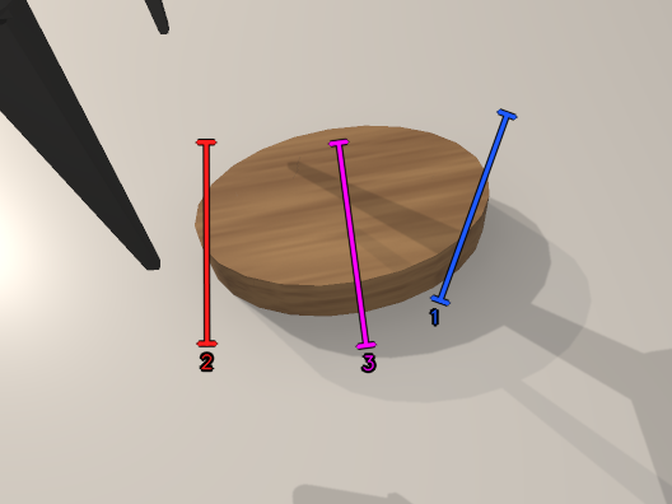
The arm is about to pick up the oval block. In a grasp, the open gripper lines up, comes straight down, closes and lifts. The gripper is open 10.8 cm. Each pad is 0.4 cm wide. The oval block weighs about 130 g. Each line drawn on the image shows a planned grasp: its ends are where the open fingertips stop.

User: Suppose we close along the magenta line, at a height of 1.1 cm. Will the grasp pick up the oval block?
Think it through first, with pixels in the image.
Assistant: Open fingertips: (338, 142) and (366, 345)
Way in: clear.
The fingers overlap it by 1.6 cm from their tips.
Width at the pads: 8.1 cm
Once gripped, the pads press on it head-on.
Weight: about 130 g
Center of mass: (346, 218), 0.2 cm horizontally from the middle of where it's gripped
The pads can hold that.
Answer: Yes
